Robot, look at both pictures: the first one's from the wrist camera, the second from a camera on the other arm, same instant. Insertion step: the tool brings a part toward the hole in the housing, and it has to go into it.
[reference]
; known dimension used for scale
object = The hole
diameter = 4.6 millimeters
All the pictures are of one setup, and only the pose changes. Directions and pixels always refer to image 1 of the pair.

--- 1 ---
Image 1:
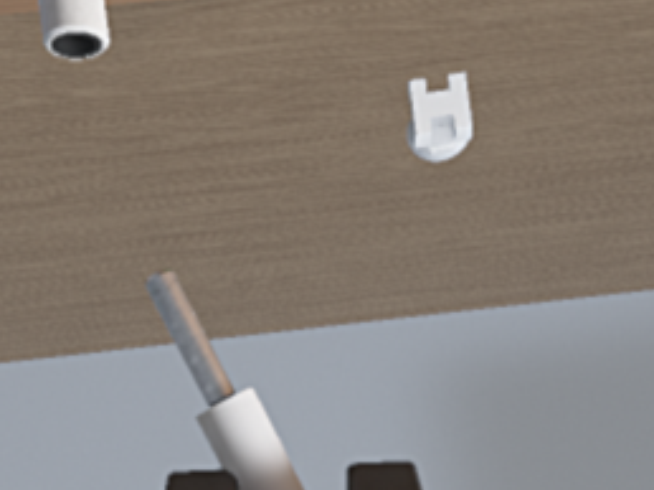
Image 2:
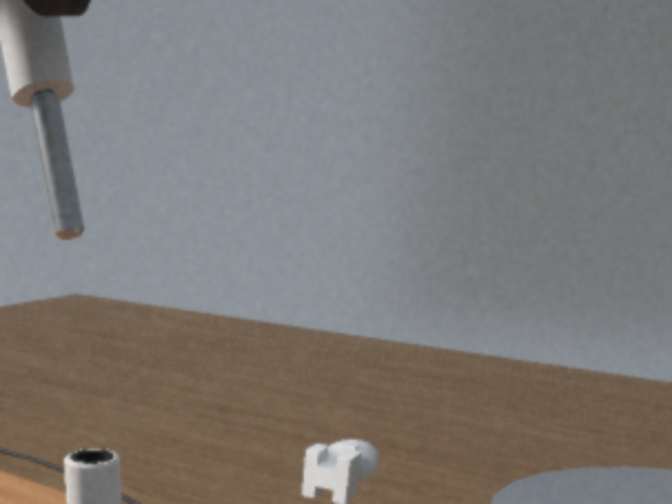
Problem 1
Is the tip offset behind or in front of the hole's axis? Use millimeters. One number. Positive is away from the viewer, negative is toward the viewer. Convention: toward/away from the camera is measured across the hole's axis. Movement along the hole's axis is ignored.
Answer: 3
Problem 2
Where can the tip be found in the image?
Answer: (156, 274)

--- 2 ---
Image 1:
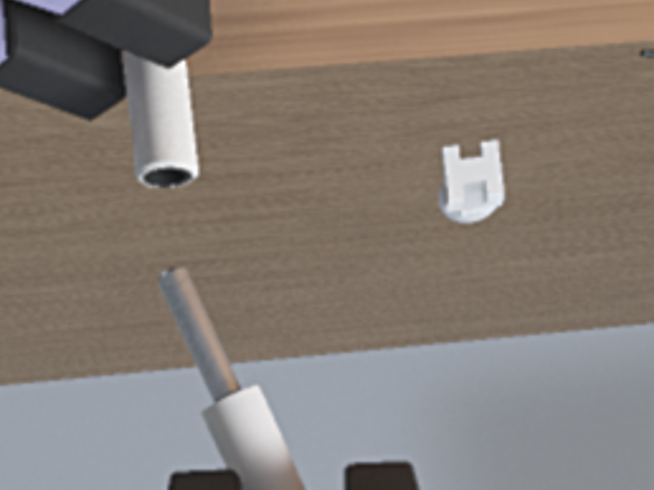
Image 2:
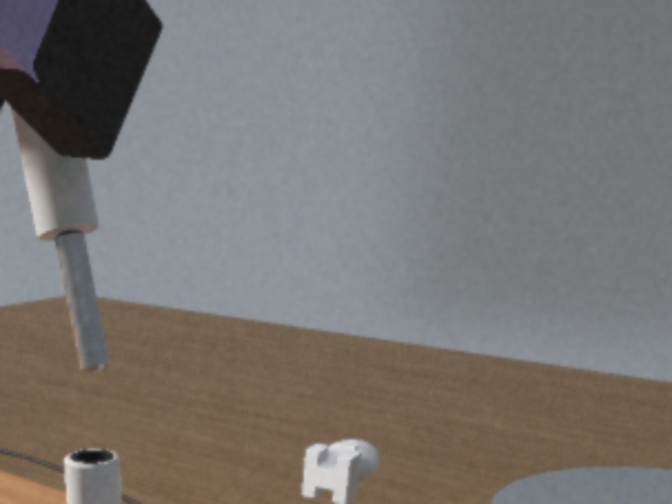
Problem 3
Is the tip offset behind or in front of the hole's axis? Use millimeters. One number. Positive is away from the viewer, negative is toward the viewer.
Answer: 0
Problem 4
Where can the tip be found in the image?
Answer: (169, 271)
